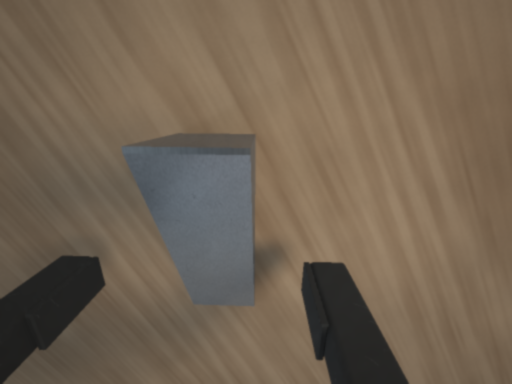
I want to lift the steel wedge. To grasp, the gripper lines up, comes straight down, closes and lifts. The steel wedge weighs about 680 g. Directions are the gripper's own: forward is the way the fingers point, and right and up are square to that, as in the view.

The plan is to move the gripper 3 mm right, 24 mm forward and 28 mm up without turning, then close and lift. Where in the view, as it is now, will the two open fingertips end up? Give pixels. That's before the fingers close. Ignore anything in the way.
[132, 185] and [304, 187]

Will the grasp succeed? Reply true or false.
true
